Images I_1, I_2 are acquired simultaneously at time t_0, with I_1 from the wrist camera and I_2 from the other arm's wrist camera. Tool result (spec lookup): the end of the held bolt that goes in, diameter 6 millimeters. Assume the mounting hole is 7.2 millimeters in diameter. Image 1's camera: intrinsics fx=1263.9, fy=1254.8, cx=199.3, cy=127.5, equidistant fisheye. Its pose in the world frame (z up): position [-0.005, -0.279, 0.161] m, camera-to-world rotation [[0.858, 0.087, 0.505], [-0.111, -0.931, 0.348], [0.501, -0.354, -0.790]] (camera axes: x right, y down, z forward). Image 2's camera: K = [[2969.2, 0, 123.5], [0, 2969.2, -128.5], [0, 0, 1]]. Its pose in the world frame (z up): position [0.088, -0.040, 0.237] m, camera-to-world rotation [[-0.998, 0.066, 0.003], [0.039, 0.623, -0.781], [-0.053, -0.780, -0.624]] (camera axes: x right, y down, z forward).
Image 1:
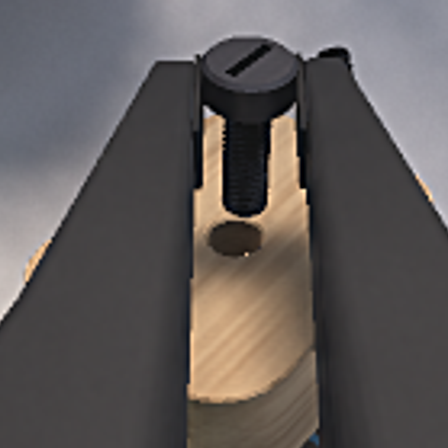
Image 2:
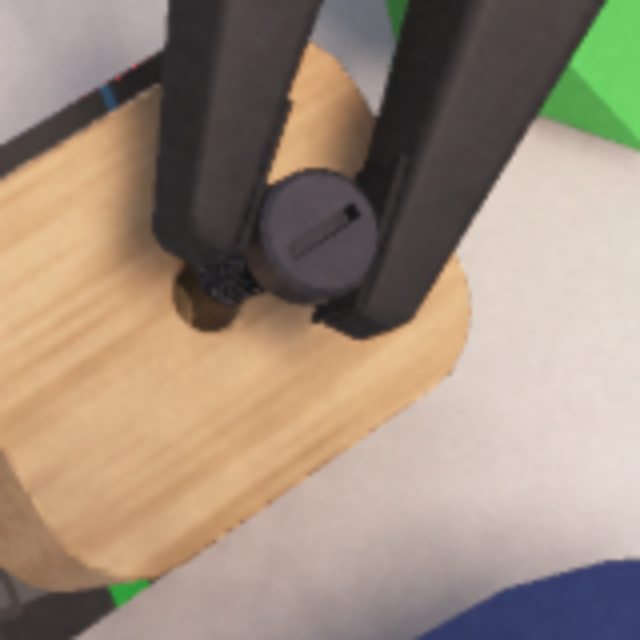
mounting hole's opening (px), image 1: (235, 236)
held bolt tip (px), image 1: (244, 203)
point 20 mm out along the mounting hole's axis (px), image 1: (233, 115)
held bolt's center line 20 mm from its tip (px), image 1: (249, 76)
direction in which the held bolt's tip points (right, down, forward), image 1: [-0.01, 0.79, 0.61]
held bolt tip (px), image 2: (225, 275)
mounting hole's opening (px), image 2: (209, 294)
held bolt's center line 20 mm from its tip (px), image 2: (312, 235)
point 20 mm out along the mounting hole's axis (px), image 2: (300, 259)
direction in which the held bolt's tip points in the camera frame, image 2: [-0.35, 0.29, 0.89]
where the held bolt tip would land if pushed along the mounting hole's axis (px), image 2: (199, 285)
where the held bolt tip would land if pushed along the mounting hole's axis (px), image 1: (244, 238)
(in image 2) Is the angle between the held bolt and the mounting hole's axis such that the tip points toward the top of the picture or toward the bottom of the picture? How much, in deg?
down, 1 degree
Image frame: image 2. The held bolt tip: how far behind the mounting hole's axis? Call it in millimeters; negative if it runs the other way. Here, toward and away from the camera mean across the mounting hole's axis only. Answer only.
-0.6
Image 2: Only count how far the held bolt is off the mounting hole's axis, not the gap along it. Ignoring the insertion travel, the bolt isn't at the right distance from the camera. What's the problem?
It's too close to the camera.
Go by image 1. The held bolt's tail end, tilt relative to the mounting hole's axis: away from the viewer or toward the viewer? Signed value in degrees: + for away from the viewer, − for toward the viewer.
0
